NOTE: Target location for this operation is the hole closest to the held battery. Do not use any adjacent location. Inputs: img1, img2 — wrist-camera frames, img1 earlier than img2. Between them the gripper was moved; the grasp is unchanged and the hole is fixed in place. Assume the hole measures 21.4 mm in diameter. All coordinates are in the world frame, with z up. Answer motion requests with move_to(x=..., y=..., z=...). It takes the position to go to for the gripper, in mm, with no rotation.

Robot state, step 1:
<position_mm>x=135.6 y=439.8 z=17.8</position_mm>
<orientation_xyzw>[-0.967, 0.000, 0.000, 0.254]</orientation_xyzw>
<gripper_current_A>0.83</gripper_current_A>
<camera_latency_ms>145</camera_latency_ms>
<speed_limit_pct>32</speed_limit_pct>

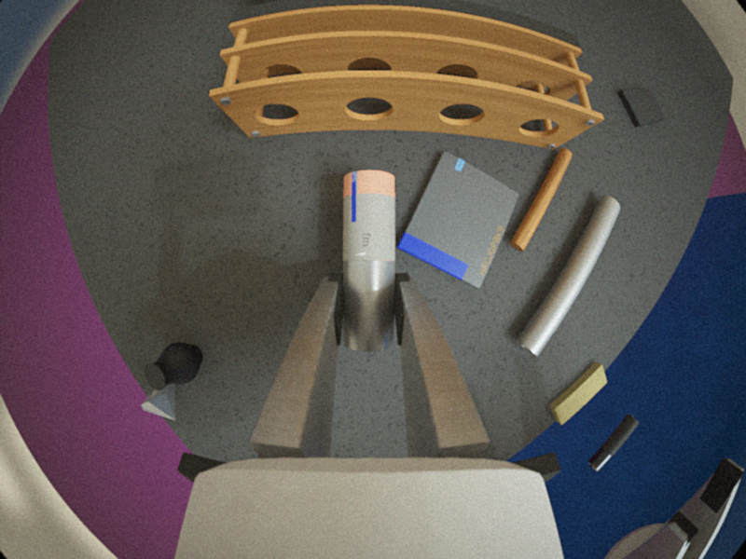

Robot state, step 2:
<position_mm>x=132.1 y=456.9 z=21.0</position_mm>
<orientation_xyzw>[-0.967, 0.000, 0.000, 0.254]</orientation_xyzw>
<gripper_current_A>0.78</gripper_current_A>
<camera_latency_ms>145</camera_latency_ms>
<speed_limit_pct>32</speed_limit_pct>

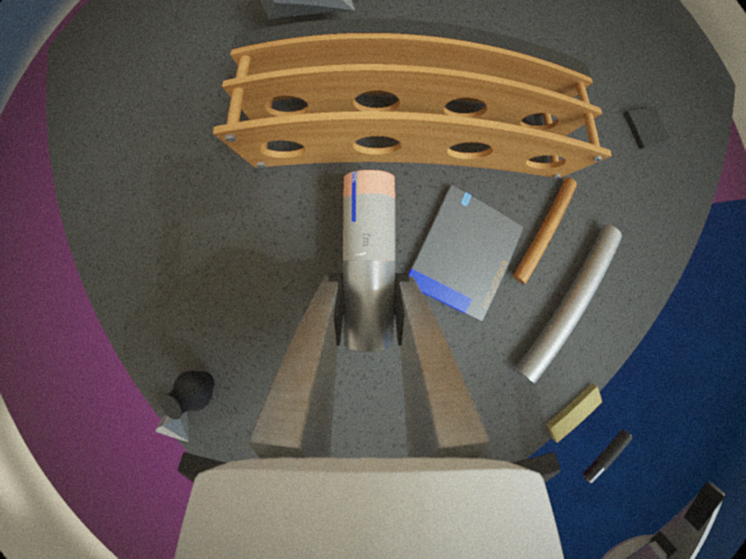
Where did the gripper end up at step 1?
x=135.6 y=439.8 z=17.8

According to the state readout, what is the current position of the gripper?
x=132.1 y=456.9 z=21.0
